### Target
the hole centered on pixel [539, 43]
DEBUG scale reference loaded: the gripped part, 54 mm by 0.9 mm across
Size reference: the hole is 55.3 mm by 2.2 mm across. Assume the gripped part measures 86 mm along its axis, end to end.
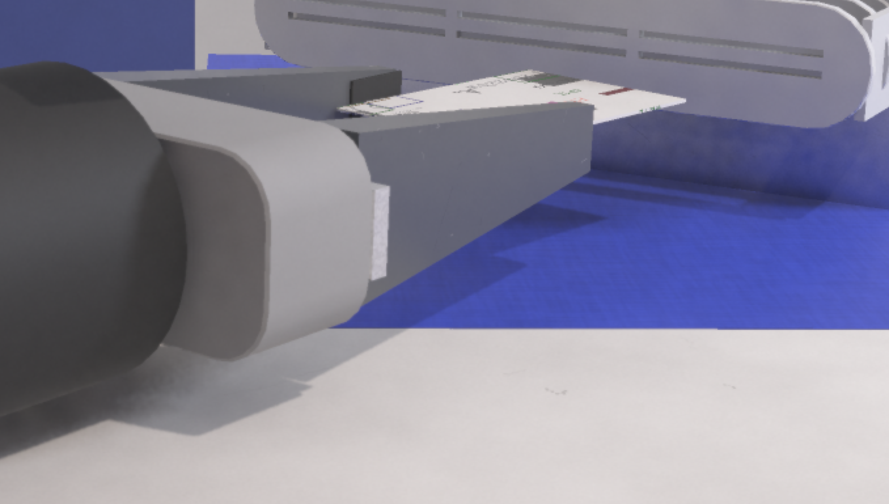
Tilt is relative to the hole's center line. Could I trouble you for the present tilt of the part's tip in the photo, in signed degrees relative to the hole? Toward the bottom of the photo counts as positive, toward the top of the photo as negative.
+5°
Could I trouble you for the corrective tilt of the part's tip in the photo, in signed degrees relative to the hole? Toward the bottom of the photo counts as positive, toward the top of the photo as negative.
-5°
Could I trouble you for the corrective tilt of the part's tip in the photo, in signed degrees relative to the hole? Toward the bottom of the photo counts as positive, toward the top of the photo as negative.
-5°
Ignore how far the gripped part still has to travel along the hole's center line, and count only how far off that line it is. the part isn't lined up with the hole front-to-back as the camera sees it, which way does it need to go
back, away from the camera
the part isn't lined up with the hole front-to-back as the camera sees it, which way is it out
forward, toward the camera
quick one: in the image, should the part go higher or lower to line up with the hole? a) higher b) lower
a
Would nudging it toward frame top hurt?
No
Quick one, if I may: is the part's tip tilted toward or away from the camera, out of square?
Toward
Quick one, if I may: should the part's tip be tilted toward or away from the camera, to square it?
Away
